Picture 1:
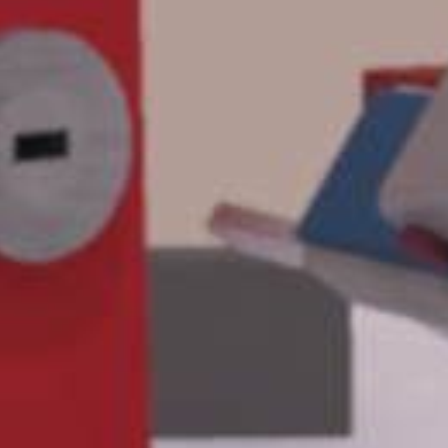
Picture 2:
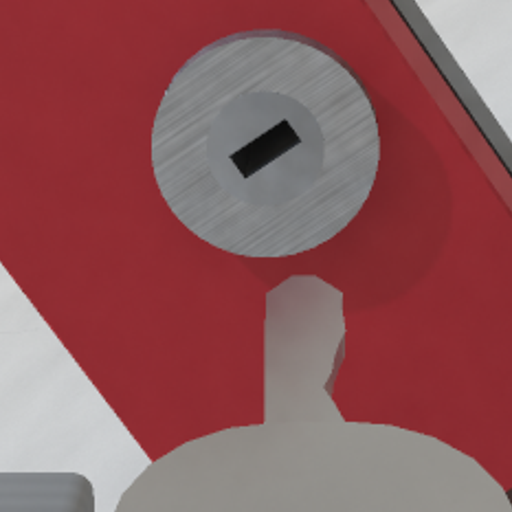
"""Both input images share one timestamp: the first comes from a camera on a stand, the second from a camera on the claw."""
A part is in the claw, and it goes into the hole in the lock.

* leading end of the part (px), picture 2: (303, 287)
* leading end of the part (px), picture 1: (214, 221)
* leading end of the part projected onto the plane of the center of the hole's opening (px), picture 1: (50, 204)

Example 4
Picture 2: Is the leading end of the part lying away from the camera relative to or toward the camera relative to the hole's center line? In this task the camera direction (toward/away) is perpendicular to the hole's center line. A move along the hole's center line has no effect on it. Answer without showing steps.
away

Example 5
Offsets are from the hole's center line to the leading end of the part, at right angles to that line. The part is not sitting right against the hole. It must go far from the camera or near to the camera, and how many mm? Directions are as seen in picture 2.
Near to the camera, by 4 mm.
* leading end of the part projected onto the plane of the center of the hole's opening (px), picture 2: (307, 189)

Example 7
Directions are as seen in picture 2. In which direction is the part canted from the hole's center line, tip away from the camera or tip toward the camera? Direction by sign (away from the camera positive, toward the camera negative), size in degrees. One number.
-6
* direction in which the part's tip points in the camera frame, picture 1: [-0.46, -0.18, 0.87]
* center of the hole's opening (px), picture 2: (265, 148)
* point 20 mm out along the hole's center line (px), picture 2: (255, 216)
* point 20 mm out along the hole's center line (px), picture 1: (168, 156)

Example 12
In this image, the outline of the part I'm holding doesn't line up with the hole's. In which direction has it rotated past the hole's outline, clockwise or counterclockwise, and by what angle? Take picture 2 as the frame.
Clockwise, 35°.
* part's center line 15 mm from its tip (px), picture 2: (307, 388)
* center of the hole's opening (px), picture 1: (40, 146)
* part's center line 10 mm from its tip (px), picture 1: (283, 241)
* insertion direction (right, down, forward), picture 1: [-0.49, -0.07, 0.87]

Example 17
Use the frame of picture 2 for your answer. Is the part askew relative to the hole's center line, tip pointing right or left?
left

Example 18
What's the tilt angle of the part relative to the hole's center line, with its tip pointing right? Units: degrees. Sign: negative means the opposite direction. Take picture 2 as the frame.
-3

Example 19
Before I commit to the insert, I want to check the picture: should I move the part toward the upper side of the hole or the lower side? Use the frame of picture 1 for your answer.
Move it toward the upper side in the picture.

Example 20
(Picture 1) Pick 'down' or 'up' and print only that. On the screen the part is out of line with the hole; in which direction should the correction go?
up
